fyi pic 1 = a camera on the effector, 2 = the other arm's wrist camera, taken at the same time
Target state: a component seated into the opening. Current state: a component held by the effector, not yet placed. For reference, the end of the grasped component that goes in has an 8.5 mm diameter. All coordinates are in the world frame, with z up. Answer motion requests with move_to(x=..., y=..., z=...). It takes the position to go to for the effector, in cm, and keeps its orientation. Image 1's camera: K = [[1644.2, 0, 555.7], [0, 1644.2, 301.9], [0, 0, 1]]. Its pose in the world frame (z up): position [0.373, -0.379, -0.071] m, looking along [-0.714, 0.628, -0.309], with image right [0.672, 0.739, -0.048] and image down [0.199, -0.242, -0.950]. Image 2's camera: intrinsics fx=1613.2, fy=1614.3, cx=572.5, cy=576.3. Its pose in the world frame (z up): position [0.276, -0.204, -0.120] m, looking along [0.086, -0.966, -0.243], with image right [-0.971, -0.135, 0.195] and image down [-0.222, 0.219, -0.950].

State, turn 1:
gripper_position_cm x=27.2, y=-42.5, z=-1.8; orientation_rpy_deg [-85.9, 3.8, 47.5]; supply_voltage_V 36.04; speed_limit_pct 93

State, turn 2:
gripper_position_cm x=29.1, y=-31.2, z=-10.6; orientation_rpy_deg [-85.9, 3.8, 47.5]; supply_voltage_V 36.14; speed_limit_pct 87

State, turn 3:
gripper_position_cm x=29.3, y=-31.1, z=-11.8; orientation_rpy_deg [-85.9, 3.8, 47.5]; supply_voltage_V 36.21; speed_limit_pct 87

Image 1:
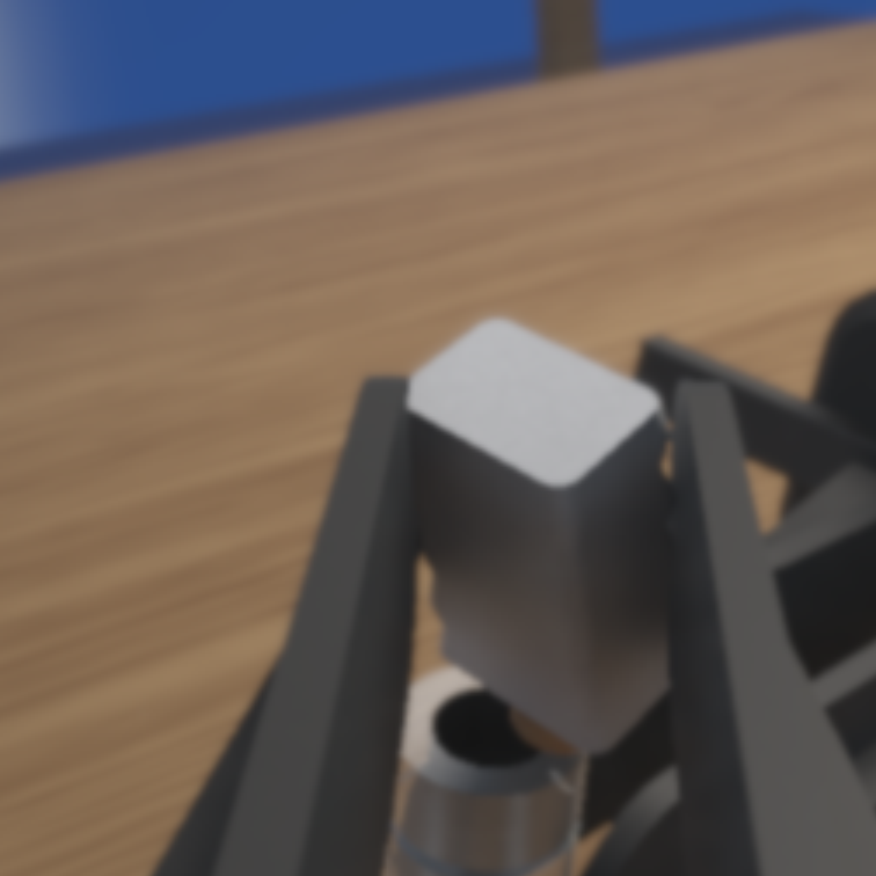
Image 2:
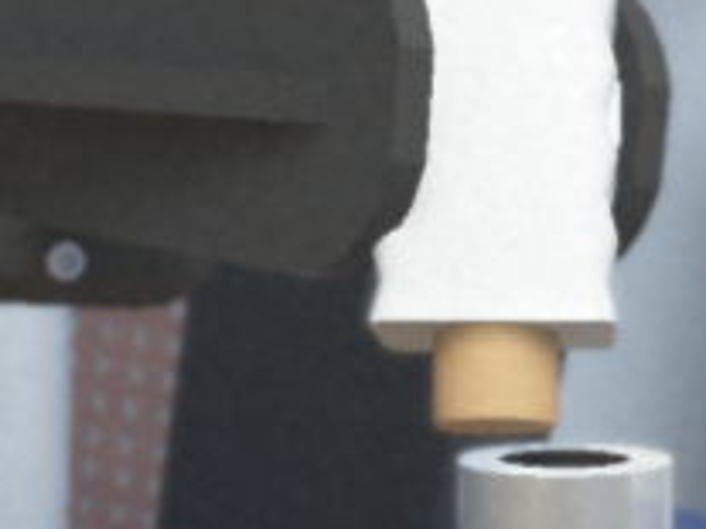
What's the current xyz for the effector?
x=29.3, y=-31.1, z=-11.8
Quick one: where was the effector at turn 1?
x=27.2, y=-42.5, z=-1.8
